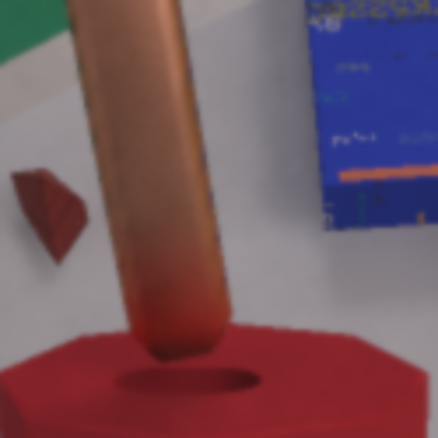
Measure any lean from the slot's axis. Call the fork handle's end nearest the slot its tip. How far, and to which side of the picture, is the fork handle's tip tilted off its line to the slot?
9° to the right
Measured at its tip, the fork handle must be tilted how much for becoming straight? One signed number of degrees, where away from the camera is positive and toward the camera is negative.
-7°
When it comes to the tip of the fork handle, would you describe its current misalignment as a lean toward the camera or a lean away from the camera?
Away
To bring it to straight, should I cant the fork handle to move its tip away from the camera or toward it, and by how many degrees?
Tip toward the camera, 7°
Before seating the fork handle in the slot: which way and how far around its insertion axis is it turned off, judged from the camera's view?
counterclockwise 10°
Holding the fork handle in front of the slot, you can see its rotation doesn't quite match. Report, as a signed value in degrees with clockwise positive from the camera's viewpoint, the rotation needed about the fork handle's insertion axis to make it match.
+10 degrees
